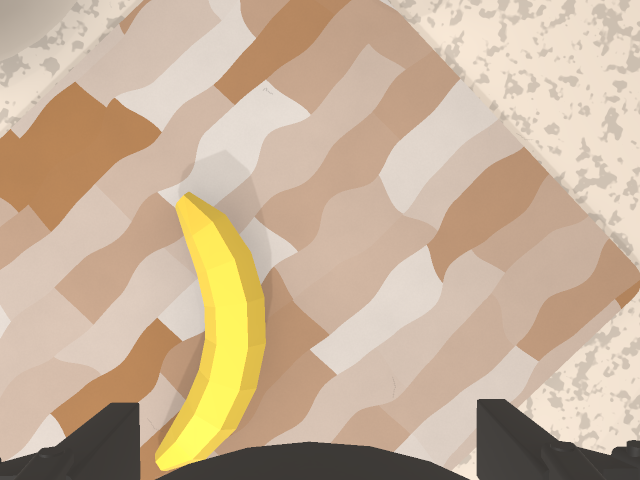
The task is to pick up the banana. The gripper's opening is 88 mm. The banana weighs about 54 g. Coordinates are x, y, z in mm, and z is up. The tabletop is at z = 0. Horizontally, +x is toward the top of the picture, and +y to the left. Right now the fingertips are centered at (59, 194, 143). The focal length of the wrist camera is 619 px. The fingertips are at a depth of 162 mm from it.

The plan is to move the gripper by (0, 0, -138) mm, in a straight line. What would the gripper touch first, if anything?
The banana

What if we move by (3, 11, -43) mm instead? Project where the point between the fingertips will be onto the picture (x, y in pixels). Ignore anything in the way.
(276, 384)

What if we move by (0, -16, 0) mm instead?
(368, 439)

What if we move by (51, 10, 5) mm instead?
(269, 247)

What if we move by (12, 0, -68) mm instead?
(308, 343)

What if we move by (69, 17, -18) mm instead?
(249, 180)

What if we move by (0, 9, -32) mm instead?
(280, 403)

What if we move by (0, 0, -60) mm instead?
(308, 380)

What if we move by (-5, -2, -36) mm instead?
(314, 416)
